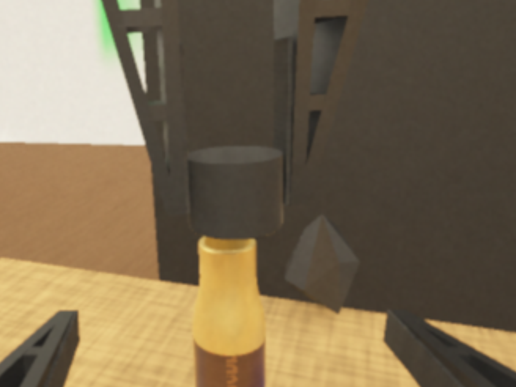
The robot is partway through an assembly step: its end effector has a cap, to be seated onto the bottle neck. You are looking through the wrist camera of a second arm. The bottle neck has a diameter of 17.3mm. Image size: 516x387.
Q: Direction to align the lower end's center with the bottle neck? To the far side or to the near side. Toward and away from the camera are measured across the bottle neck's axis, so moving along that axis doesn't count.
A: Far side

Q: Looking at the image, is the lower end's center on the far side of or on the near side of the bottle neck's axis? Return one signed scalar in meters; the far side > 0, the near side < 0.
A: -0.0231
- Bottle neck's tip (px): (227, 241)
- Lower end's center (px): (234, 224)
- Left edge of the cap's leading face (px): (188, 224)
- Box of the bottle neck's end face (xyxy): [199, 230, 255, 252]
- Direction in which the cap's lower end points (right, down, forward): [0.06, 0.96, 0.28]
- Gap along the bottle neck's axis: 0.0144 m
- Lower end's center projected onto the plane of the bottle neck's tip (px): (235, 276)
